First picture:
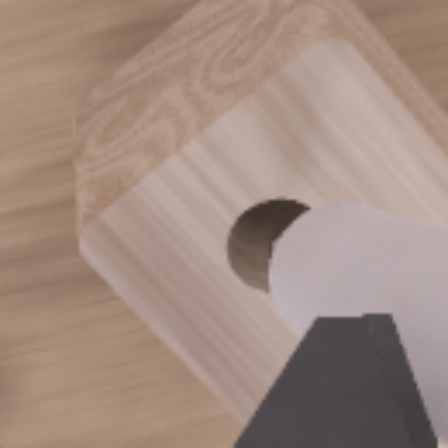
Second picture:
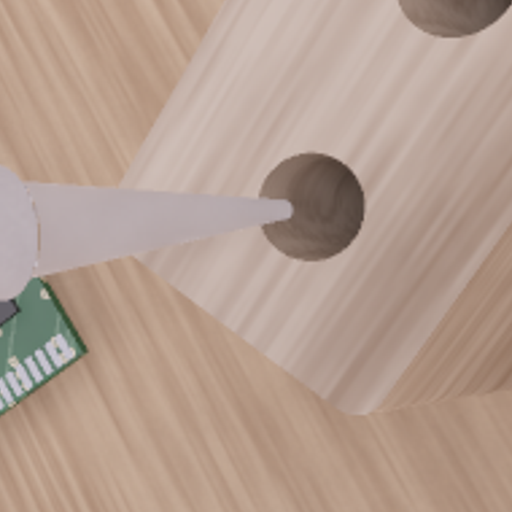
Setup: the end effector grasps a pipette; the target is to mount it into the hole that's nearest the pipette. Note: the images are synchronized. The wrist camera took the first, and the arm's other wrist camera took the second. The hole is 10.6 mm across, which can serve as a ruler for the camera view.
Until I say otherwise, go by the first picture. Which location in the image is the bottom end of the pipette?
(282, 246)
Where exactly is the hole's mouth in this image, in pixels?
(278, 246)
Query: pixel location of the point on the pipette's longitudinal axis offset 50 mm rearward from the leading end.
(387, 298)
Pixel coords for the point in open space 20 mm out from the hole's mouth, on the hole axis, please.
(302, 335)
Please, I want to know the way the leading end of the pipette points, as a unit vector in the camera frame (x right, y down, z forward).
[0.00, -0.07, 1.00]
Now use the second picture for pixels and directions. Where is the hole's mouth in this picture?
(309, 207)
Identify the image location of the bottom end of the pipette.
(284, 209)
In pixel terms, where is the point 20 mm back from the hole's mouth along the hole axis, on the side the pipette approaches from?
(195, 207)
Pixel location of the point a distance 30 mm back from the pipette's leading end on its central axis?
(15, 230)
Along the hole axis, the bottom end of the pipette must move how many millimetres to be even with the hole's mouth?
2.5 mm
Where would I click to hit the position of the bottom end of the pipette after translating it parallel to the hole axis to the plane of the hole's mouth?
(298, 209)
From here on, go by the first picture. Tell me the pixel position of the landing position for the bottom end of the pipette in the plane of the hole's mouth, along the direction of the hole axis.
(279, 236)
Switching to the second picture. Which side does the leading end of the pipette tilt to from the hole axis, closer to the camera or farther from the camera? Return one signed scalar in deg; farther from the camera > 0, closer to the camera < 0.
-20
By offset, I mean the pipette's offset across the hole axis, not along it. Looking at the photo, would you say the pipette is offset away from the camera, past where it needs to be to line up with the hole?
Yes
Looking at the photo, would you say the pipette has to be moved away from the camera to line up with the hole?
No
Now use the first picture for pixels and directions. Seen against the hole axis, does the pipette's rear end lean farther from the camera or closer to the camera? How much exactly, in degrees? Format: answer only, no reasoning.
closer, 19 degrees
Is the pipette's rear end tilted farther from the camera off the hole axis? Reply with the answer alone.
no
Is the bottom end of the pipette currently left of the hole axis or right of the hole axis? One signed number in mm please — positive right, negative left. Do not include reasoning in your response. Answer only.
0.4
